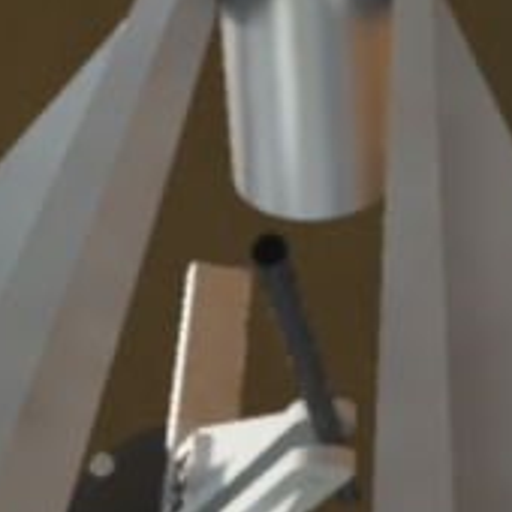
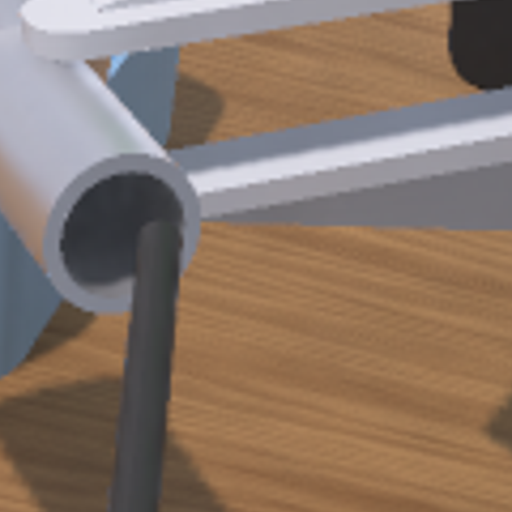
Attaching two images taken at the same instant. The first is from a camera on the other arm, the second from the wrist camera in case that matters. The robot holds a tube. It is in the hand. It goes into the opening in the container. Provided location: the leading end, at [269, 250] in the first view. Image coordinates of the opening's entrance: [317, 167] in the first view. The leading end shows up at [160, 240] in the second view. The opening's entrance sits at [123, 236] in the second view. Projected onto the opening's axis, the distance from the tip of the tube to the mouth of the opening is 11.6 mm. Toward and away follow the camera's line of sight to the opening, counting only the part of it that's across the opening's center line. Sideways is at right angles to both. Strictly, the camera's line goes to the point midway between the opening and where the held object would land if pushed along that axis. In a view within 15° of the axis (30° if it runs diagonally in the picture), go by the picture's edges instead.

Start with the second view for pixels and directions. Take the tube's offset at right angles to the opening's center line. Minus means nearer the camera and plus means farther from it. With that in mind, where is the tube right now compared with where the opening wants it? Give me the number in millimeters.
-5.2 mm
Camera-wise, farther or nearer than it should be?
Nearer
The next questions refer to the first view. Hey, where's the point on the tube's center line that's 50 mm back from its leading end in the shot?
[315, 390]
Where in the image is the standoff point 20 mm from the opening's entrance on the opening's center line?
[323, 311]
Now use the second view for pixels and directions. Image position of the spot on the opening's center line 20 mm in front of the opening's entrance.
[203, 336]
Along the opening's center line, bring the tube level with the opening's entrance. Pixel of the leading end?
[115, 184]
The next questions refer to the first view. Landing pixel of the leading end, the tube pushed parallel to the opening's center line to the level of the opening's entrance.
[263, 164]
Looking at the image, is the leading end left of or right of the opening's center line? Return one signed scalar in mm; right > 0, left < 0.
-5.7
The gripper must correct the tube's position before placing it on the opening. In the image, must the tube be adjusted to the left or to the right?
To the right
